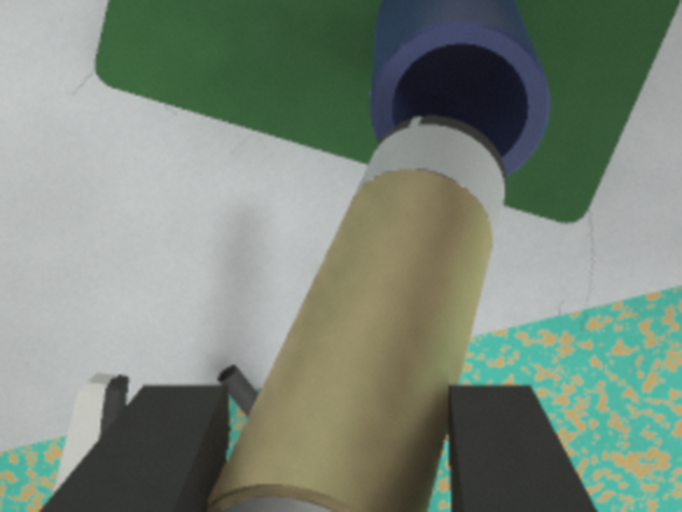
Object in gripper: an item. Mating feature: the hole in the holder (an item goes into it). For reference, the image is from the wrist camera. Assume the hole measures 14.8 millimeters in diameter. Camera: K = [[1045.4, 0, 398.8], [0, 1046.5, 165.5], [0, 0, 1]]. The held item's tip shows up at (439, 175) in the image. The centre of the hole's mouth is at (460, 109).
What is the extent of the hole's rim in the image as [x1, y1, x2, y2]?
[392, 43, 528, 171]

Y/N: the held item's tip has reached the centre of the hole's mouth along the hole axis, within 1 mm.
No

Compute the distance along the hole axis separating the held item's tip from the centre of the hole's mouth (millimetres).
6

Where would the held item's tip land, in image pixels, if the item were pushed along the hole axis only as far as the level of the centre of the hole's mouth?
(437, 151)

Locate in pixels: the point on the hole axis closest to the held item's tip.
(463, 131)

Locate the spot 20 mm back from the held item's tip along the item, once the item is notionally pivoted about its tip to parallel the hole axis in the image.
(447, 268)

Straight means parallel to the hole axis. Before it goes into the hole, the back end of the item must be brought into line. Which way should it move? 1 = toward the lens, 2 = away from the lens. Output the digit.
1

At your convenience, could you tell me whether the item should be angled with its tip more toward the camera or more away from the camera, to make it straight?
Away

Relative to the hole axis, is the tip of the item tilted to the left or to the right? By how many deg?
13° right

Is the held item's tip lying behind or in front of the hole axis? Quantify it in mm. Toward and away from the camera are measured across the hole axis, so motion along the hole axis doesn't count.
5 mm behind

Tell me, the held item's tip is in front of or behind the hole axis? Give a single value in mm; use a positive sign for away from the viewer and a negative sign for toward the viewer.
5

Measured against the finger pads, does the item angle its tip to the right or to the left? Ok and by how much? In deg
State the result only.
12° right

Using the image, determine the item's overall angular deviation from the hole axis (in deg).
14
